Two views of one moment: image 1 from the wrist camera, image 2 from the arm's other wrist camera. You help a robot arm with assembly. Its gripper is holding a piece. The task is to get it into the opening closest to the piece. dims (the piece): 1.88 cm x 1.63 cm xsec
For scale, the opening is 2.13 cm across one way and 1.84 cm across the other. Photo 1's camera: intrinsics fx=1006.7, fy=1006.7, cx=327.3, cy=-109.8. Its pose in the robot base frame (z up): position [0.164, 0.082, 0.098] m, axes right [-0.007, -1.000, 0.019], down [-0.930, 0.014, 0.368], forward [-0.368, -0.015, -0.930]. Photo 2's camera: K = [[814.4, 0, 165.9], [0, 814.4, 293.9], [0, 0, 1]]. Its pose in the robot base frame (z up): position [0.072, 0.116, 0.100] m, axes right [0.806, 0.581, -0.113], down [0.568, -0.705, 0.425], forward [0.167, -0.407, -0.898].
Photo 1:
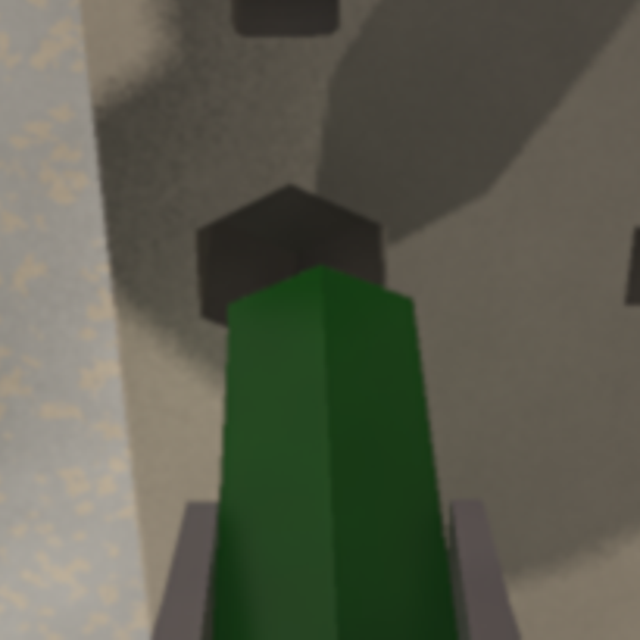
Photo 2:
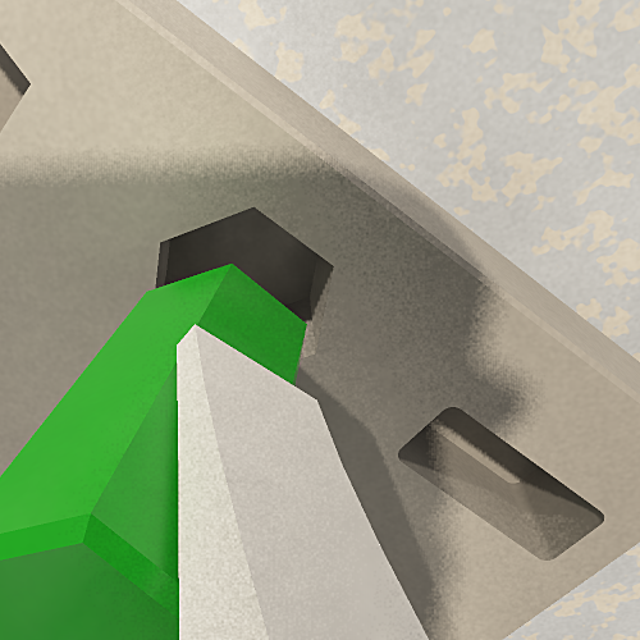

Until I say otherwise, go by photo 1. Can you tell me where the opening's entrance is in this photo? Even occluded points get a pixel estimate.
(292, 273)

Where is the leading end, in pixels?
(321, 325)

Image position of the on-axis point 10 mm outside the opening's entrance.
(290, 355)

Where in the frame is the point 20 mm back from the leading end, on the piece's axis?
(330, 563)

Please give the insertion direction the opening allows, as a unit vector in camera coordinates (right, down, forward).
[-0.02, -0.37, 0.93]

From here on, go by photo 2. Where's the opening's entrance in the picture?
(239, 299)

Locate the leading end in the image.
(220, 346)

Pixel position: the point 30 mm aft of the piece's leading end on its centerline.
(138, 521)

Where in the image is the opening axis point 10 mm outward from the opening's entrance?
(236, 343)

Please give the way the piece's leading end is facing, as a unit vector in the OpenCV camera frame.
[0.25, -0.35, 0.90]

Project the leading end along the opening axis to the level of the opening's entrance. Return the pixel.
(223, 316)

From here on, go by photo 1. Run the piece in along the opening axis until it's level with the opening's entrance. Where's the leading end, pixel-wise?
(320, 272)

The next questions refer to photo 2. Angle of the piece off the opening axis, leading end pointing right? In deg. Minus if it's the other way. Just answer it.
8

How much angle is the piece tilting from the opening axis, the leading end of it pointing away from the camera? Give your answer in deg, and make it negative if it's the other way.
4

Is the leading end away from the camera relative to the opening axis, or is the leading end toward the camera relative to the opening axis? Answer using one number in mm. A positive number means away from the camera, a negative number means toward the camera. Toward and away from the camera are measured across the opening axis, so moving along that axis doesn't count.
2

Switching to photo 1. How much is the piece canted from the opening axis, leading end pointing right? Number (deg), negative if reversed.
-1
